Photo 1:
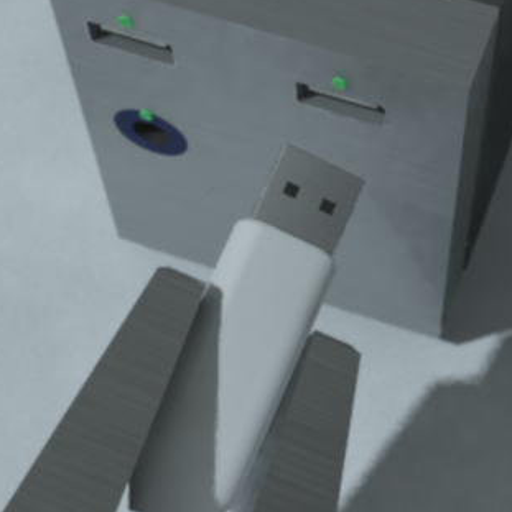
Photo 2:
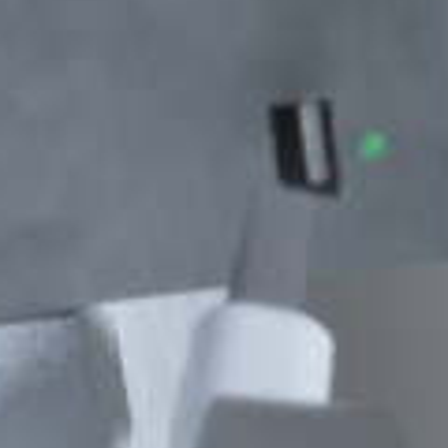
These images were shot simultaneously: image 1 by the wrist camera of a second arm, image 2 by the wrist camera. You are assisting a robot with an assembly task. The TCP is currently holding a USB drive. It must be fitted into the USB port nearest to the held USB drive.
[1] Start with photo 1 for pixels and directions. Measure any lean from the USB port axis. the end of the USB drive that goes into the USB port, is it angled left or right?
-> right
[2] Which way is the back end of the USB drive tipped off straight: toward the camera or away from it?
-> The back end is tipped away from the camera.
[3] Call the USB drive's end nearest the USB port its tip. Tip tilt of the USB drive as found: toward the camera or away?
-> As found, the tip is tilted 10° toward the camera.
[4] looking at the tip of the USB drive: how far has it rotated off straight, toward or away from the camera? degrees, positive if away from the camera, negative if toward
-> -10°
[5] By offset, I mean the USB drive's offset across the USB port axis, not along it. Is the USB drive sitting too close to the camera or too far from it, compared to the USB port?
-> Too far
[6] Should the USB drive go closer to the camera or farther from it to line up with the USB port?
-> Closer
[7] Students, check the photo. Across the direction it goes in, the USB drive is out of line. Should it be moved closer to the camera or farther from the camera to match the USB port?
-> Closer
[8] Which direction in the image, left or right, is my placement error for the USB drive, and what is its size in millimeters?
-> Right, 1 mm
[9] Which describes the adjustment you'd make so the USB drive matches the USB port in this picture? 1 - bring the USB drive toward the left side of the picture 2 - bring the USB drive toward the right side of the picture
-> 1
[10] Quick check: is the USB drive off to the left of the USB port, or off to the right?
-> It's off to the right.
